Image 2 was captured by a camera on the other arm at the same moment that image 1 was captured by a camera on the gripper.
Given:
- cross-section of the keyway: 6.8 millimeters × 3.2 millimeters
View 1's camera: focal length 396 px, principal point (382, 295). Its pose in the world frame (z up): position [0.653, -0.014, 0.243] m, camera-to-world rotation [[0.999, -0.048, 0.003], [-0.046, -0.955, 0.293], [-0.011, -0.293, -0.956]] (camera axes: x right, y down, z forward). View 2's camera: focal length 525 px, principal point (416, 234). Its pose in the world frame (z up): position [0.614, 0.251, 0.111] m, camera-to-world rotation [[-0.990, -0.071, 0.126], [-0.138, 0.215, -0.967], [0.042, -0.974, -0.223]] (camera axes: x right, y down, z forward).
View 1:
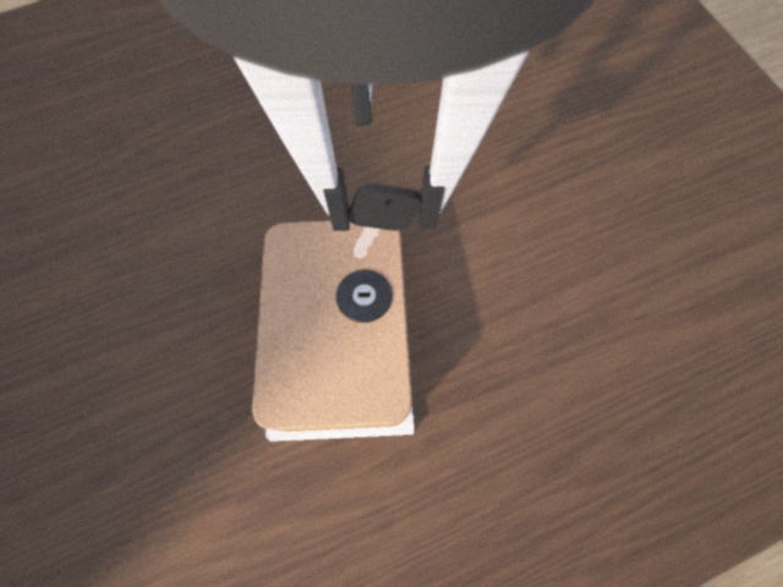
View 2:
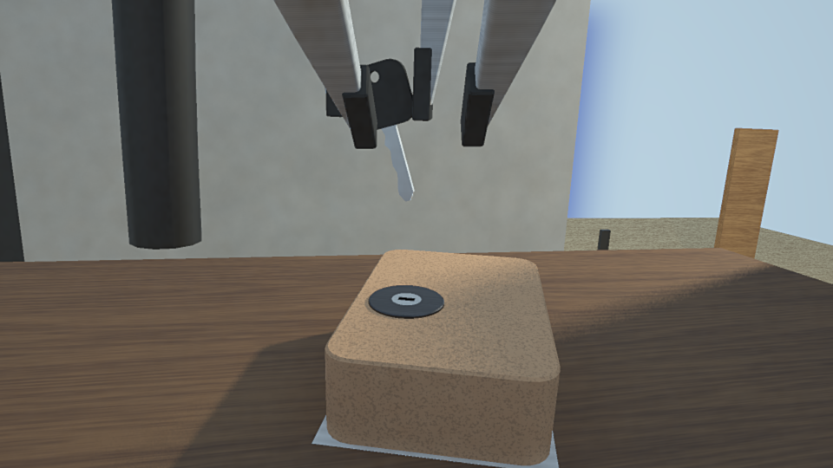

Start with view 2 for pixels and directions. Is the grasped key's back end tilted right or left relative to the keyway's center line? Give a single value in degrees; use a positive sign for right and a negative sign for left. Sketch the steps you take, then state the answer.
Tip at (408, 200)
50 mm back along its center line: (372, 68)
If it were straight, that would be at (412, 62)
The difference has a component of 40.2 px left
At about 2.8 px/mm, that's 40.2 / 2.8 = 14.4 mm
Its back end leans asin(14.4 / 50) = 17° that way, so its tip points right
Answer: -17
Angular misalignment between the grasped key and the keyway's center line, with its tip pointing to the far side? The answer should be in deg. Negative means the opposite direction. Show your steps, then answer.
If it were straight, the grasped key would be seen about 77° from end-on
It's seen about 82° from end-on
Its back end leans 82 - 77 = 5° to the far side, so its tip points to the near side
Answer: -5
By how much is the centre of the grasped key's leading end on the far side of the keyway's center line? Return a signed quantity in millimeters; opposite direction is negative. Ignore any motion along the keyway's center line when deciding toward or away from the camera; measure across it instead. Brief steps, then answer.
View 2: tip at (408, 200), keyway at (406, 299)
View 1: tip at (358, 255), keyway at (364, 294)
Let g be the gap along the axis, d the offset away from view 2's camera, and s the offset to the right in view 2
s ≈ -0.4 mm
In view 2 it looks 37.4 mm out along the axis: 0.91 g + 0.41 d = 37.4
In view 1 it looks 17.7 mm out along the axis: 0.37 g - 0.93 d - 0.03 s = 17.7
Solving: g = 42.1 mm, d = -2.3 mm
Answer: -2.3
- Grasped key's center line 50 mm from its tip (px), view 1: (393, 193)
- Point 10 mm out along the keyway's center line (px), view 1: (363, 288)
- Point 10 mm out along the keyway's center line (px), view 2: (407, 276)
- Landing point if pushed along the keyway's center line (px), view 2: (405, 301)
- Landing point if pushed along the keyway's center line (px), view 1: (364, 290)
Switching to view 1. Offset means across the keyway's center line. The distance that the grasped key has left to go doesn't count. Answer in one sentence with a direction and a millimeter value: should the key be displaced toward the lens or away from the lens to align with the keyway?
It should be displaced 2.5 mm toward the lens.
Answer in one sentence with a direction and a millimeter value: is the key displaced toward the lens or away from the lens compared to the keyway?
It is displaced 2.5 mm away from the lens.
